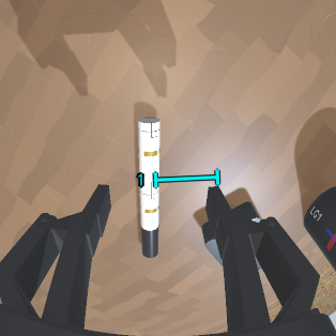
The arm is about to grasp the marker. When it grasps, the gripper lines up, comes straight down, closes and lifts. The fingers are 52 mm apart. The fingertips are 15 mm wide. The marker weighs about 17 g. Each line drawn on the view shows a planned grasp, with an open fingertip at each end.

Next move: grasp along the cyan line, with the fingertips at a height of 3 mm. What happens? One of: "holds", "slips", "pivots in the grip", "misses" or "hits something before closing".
hits something before closing
